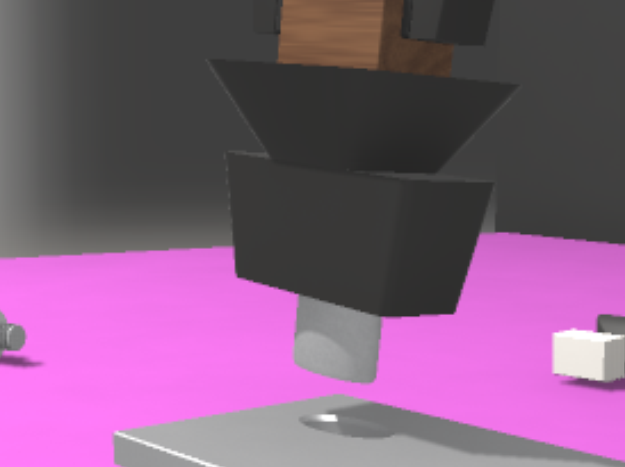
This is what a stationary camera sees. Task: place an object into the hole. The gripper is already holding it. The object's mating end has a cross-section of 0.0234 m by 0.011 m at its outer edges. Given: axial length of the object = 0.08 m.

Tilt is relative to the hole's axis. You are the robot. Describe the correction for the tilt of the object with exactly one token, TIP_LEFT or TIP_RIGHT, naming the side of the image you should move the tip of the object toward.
TIP_RIGHT
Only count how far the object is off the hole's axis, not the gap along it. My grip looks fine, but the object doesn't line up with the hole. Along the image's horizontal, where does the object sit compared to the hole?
To the left of it.
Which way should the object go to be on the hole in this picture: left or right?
right
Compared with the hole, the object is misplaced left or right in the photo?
Left
